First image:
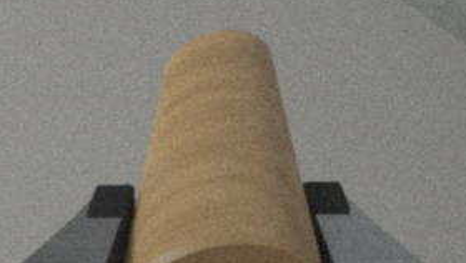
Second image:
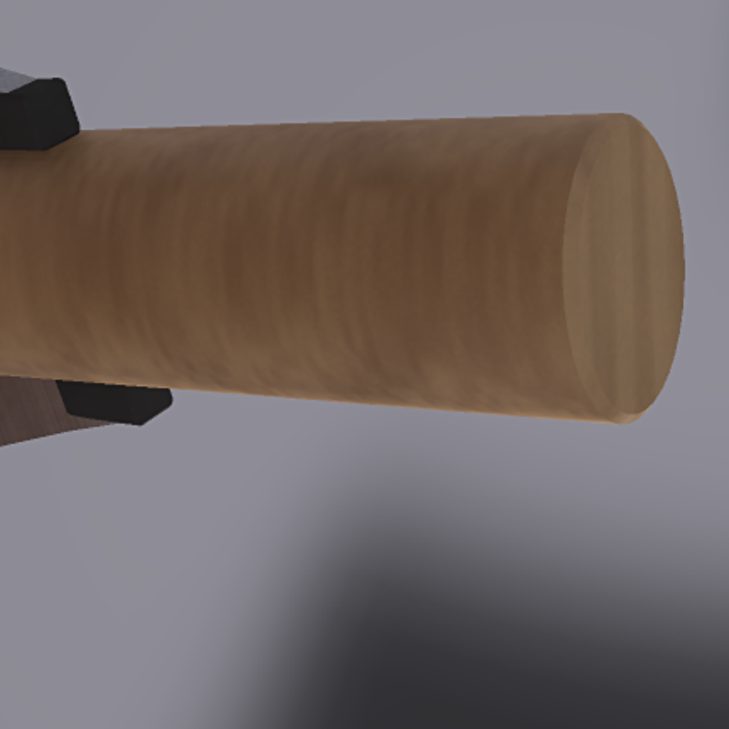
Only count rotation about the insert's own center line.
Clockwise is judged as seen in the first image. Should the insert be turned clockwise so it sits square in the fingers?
yes
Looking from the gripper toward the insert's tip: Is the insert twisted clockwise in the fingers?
no
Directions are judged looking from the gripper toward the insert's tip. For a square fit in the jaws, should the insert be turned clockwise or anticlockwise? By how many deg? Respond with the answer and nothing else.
clockwise, 20°
